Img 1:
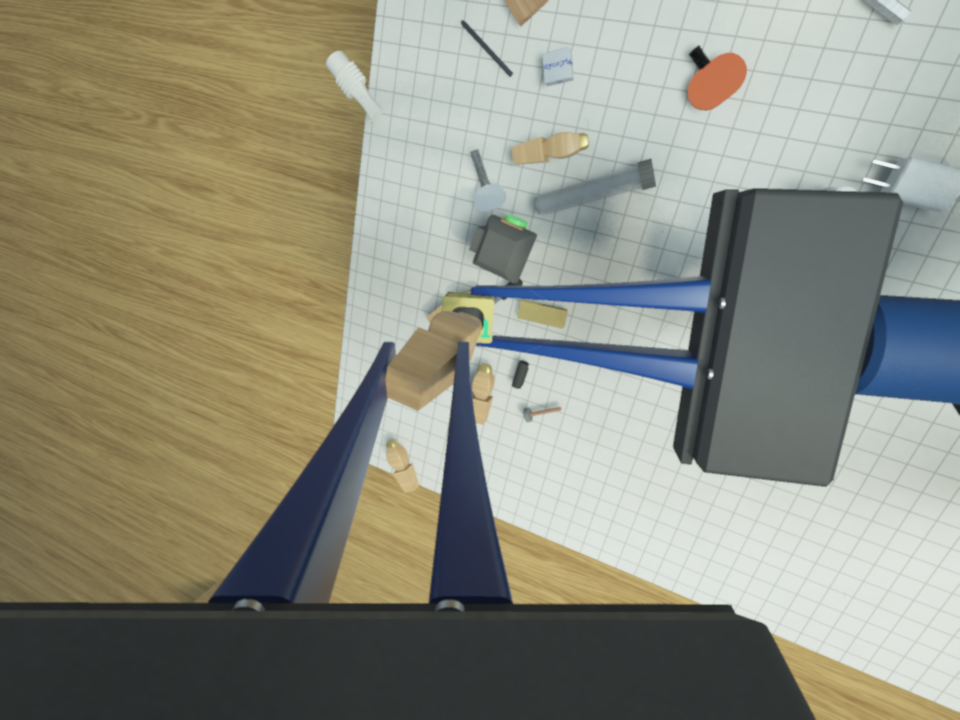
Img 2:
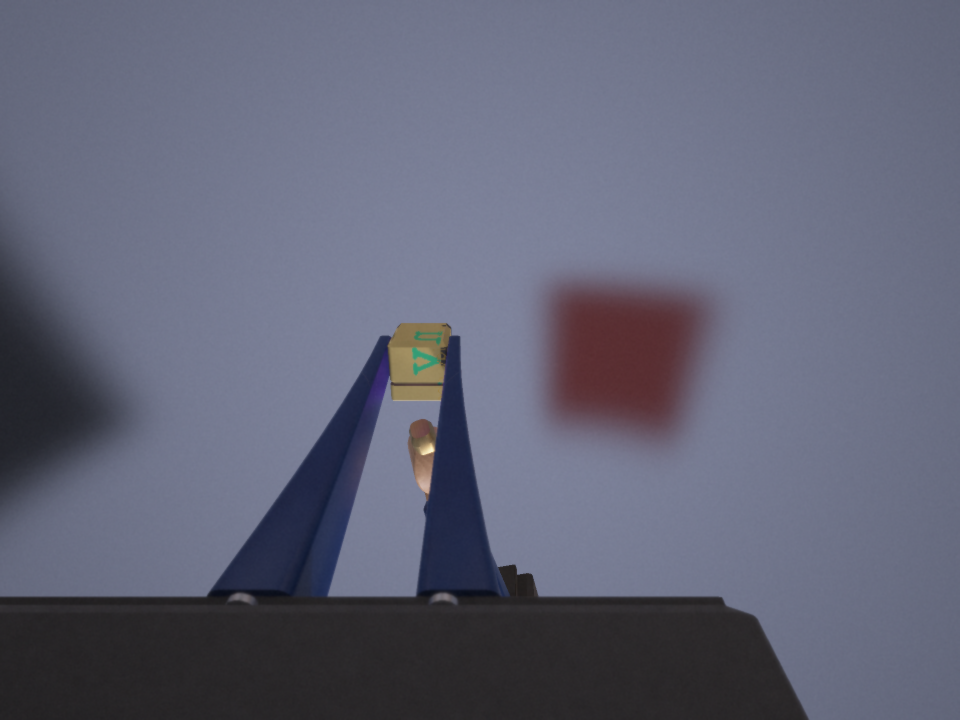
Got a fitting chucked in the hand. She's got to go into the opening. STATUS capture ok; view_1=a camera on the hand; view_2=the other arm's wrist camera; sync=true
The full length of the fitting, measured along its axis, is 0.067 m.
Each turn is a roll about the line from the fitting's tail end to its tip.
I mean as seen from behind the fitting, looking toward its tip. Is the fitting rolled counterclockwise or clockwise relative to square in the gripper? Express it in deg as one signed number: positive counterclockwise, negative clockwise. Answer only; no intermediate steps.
-16
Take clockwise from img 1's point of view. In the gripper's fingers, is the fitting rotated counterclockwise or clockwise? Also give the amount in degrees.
Clockwise, 16°
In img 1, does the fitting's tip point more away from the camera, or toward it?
Away
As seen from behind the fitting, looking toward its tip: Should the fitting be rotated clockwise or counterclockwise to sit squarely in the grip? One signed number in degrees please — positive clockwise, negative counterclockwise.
-16
